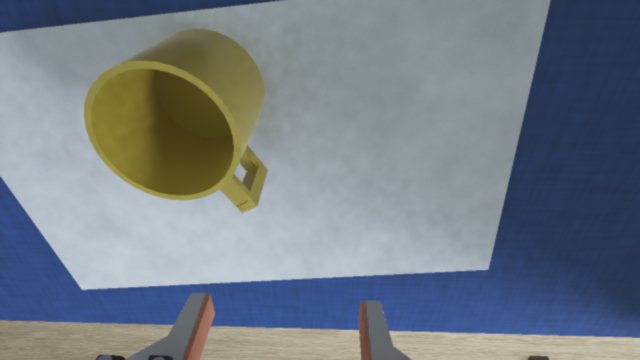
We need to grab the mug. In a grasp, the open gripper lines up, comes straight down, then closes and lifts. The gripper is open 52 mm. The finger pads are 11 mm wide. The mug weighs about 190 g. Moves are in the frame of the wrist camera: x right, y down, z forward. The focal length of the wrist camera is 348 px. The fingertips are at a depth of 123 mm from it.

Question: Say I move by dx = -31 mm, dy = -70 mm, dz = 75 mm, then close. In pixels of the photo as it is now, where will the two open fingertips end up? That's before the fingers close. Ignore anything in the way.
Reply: [198, 133] and [289, 137]

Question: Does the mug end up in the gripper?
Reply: Yes.
